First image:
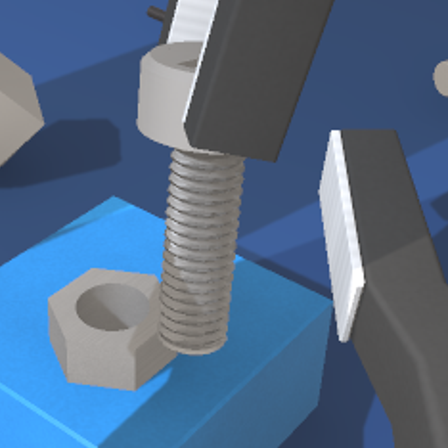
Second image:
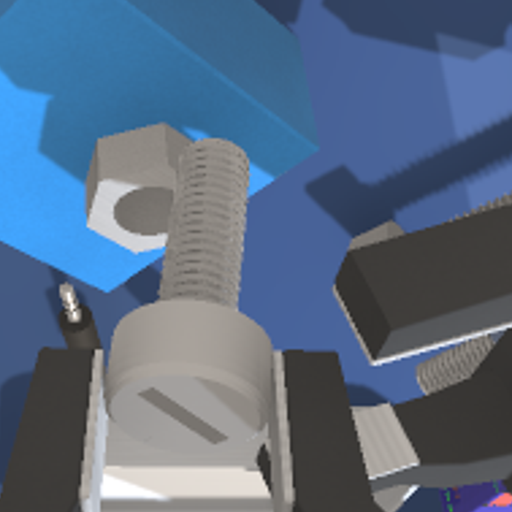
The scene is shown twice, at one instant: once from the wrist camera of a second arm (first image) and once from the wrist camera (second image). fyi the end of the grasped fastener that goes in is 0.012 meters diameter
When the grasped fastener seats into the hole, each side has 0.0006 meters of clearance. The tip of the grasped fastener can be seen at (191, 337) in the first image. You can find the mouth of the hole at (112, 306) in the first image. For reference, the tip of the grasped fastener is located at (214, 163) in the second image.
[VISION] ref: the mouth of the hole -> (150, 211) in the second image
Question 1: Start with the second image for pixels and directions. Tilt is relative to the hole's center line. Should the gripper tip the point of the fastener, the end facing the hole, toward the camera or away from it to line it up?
Toward the camera
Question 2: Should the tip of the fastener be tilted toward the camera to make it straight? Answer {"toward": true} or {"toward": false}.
{"toward": true}
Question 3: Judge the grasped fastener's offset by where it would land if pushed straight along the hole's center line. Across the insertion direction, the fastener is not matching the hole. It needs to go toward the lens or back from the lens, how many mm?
Back from the lens, 11.8 mm.
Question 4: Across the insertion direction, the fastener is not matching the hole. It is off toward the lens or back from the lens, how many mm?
Toward the lens, 11.8 mm.
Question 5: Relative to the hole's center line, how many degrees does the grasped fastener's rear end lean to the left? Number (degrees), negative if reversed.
10
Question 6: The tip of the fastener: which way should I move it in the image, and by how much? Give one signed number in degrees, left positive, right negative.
10°
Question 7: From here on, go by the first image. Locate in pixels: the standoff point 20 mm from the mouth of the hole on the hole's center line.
(112, 212)
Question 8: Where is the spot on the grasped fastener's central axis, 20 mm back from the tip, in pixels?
(201, 229)
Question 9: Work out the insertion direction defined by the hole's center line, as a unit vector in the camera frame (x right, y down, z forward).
[-0.02, 0.85, 0.53]
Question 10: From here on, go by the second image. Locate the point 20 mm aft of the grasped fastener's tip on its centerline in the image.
(203, 257)
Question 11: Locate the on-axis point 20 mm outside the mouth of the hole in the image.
(158, 307)
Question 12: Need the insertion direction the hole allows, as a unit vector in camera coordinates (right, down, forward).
[-0.08, -0.88, 0.48]
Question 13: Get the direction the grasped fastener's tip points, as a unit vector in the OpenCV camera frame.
[0.10, -0.84, 0.53]
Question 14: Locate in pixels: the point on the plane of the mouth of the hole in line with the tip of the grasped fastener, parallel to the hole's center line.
(213, 158)
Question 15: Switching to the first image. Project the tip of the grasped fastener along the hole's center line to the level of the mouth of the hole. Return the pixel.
(190, 342)
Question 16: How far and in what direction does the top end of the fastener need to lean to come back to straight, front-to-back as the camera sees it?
10° toward the camera
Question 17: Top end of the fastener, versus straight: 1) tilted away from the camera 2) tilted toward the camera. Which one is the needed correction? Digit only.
2
